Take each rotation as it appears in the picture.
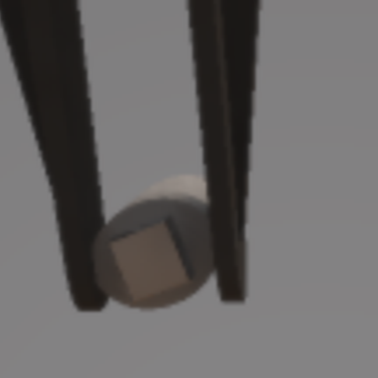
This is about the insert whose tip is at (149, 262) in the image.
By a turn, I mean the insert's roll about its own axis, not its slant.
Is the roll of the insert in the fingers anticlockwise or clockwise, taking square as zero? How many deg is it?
Anticlockwise, 17°
